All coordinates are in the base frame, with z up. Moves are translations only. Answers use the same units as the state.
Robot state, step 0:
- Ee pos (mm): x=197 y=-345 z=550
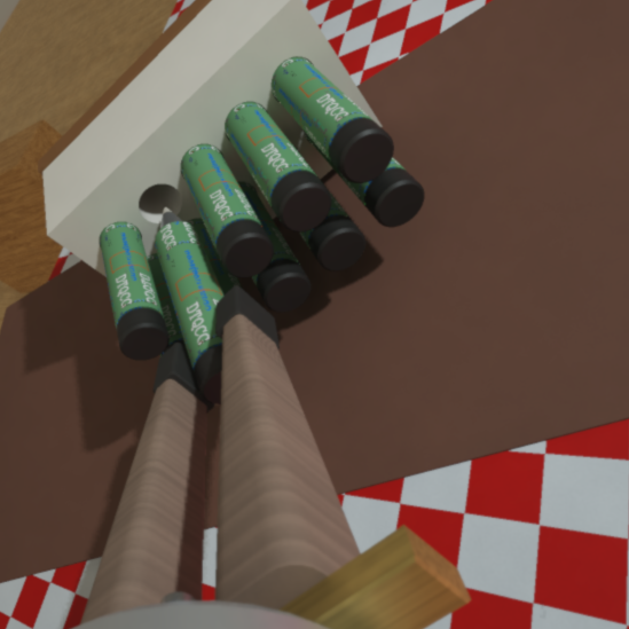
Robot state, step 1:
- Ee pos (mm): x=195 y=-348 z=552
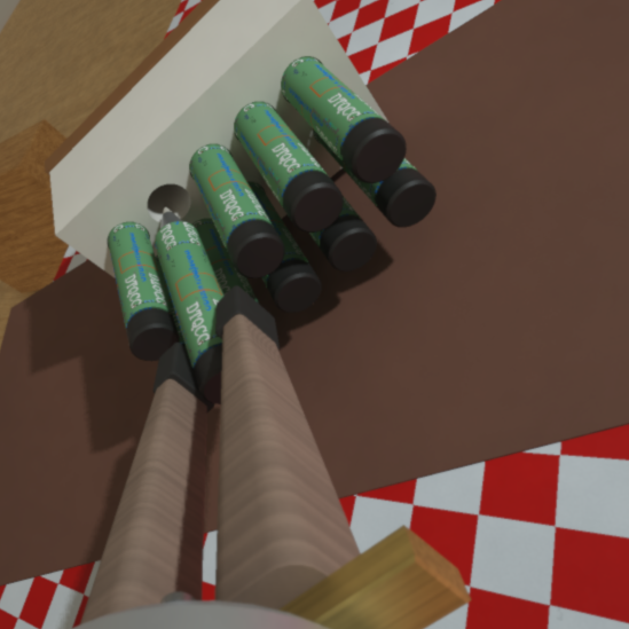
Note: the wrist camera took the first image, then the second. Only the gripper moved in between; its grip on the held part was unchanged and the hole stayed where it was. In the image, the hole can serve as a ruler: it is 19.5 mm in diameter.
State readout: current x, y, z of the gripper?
x=195 y=-348 z=552
